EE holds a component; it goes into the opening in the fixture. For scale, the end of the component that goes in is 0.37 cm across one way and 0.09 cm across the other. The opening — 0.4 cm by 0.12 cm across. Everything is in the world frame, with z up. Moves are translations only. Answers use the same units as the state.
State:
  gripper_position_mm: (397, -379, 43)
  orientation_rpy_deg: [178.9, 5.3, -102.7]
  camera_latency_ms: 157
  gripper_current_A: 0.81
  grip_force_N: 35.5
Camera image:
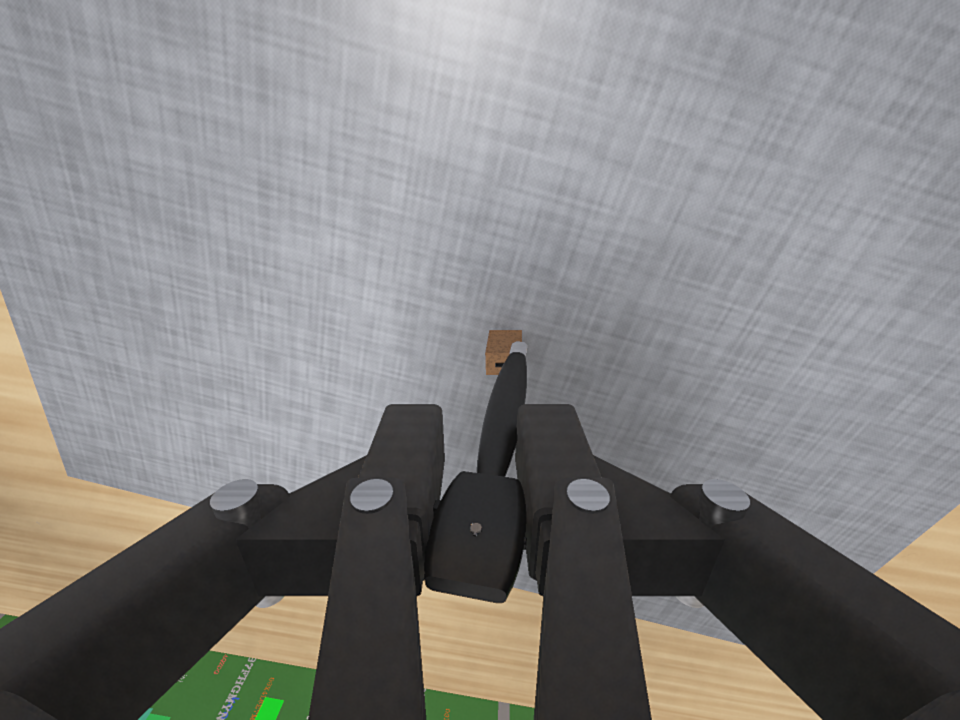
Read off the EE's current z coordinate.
43
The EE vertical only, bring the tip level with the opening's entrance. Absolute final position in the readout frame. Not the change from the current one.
(397, -379, 43)
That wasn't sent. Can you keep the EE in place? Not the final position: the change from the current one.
(0, 0, 0)
